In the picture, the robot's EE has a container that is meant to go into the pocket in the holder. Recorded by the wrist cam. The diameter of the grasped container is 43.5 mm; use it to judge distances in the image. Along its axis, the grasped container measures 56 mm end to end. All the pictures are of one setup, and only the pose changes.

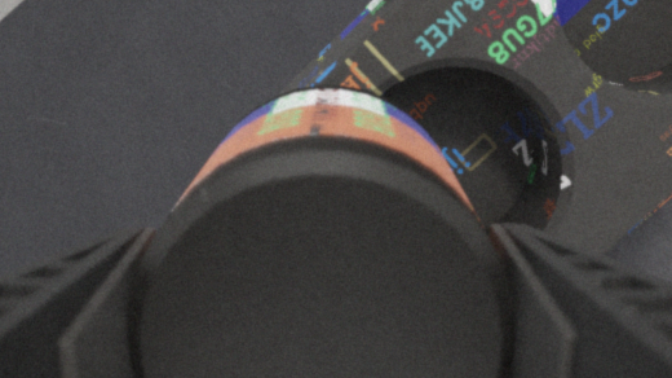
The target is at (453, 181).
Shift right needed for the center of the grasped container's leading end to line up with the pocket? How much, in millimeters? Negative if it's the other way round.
24

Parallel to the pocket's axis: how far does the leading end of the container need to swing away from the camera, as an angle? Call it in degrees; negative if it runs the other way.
0

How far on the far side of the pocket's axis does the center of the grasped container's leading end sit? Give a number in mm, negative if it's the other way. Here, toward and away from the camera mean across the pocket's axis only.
-7

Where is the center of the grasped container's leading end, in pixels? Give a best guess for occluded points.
(329, 205)

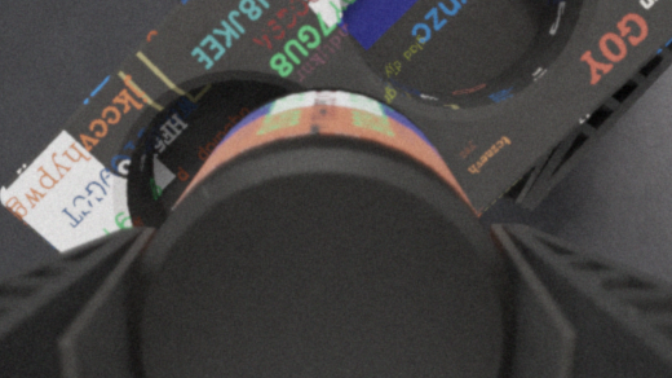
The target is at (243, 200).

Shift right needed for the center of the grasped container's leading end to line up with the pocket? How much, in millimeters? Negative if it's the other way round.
-15

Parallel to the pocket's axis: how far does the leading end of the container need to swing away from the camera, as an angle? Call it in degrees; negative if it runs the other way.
0

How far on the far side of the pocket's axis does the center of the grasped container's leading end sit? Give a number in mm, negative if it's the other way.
-5

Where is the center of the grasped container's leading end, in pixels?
(326, 208)

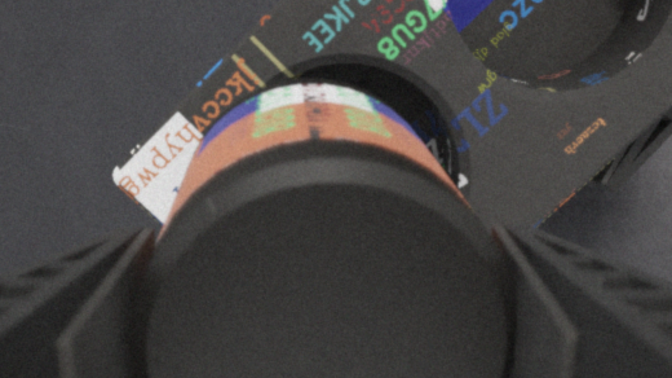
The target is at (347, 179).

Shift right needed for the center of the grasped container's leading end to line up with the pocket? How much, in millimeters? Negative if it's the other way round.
7

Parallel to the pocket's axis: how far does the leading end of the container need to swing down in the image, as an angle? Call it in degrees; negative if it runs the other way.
3

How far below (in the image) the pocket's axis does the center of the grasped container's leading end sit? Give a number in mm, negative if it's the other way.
0

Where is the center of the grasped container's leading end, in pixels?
(310, 199)

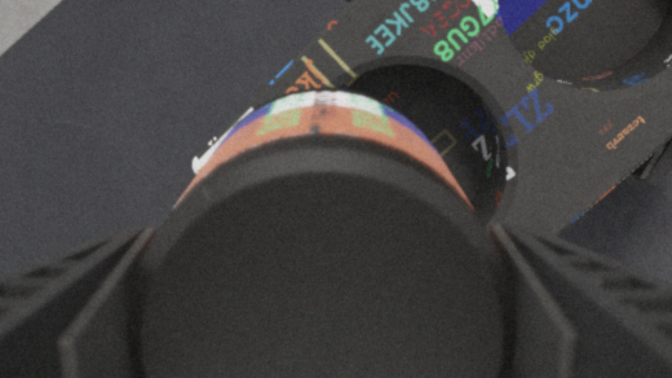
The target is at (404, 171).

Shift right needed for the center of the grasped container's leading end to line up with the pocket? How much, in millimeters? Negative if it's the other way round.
15

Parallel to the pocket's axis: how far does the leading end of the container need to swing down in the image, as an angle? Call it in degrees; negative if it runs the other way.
0

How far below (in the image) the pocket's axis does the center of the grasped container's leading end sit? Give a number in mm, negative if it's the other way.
0

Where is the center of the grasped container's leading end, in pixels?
(326, 208)

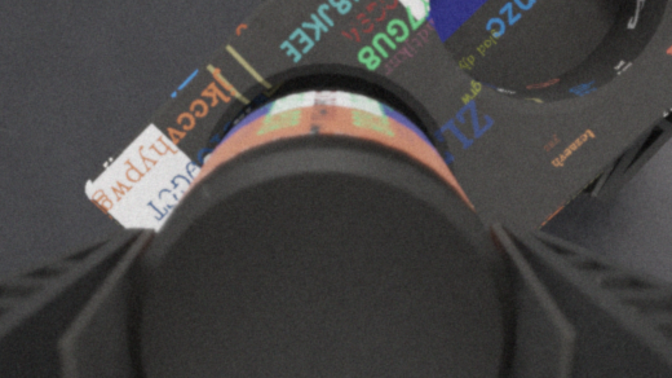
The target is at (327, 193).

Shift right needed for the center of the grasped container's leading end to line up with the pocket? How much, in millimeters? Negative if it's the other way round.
0

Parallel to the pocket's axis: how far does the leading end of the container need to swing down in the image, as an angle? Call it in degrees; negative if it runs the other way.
0

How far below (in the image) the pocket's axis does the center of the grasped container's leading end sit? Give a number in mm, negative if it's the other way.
0

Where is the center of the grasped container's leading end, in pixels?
(326, 208)

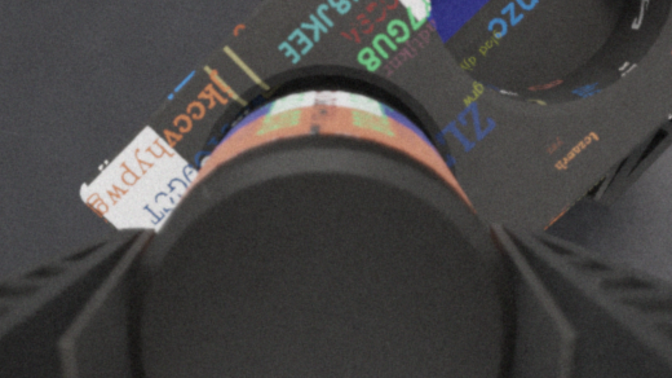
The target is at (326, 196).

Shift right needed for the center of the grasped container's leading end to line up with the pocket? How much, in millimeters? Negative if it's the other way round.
0

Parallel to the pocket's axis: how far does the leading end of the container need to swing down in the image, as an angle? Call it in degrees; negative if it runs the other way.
0

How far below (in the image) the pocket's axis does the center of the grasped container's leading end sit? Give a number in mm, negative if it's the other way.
0

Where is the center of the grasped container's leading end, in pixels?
(326, 208)

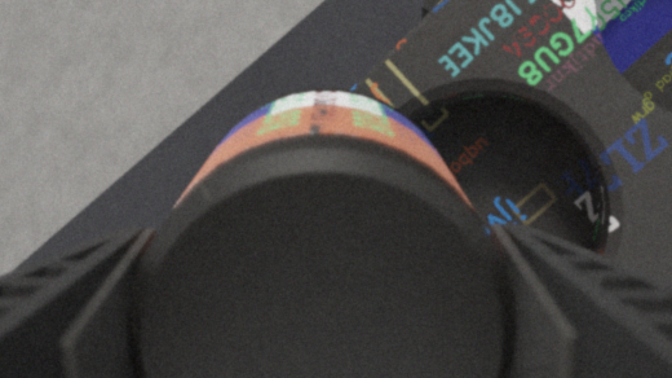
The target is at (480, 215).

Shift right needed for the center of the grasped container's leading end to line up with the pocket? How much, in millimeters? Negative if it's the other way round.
27

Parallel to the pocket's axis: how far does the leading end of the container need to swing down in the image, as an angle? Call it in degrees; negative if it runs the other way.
10

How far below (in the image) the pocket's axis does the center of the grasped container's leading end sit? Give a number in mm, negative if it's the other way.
-1

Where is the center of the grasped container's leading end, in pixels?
(326, 208)
